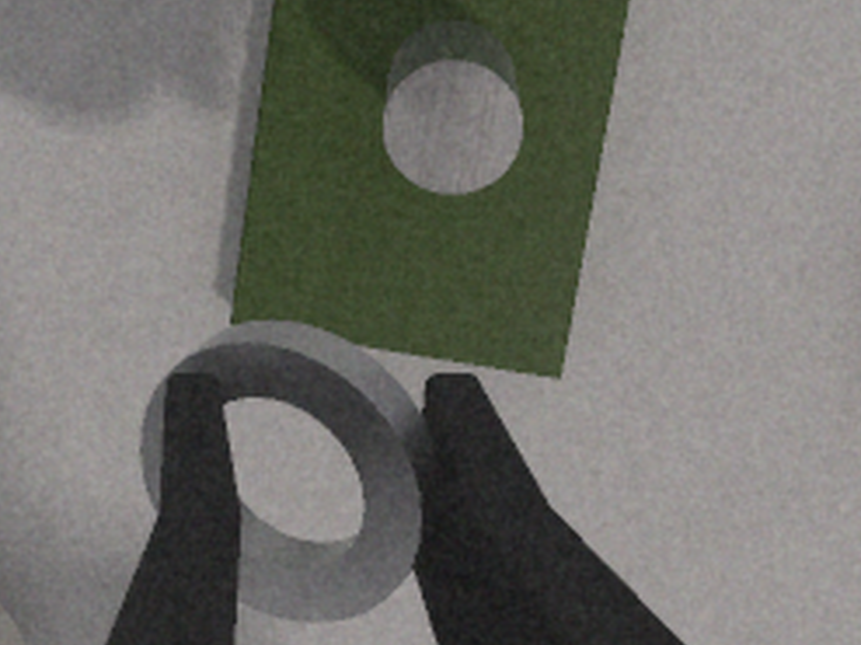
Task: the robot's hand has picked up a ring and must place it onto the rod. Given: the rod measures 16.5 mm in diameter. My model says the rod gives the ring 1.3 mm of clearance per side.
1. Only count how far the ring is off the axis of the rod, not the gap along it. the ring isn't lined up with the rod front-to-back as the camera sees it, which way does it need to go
forward, toward the camera
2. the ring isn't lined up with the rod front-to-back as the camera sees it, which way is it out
back, away from the camera
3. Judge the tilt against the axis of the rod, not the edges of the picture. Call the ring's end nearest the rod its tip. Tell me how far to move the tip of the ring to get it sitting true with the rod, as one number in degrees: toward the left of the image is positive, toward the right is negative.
20°
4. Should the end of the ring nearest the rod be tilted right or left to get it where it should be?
left
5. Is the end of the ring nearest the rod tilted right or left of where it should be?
right
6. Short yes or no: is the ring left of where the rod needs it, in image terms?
Yes
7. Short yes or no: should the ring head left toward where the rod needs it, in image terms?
No
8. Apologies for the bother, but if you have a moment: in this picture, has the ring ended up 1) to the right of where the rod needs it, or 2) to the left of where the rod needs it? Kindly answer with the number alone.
2
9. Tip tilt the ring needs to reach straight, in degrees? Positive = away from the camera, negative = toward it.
+8°
